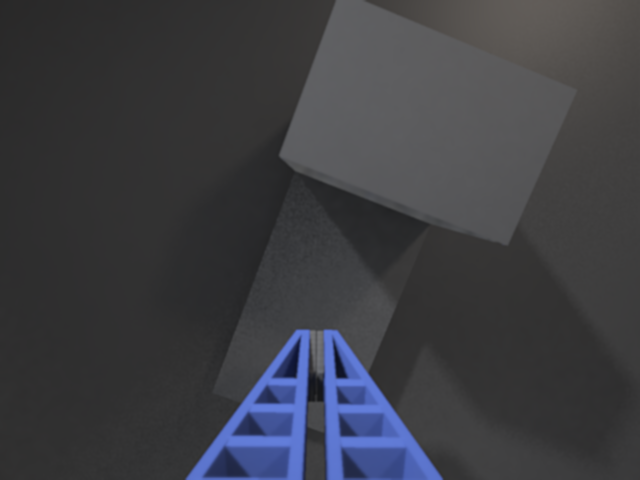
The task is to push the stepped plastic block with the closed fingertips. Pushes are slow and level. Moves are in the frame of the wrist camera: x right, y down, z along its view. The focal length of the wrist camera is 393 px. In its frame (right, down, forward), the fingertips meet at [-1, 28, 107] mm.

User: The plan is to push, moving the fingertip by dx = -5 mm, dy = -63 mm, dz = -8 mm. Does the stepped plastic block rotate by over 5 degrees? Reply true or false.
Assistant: true
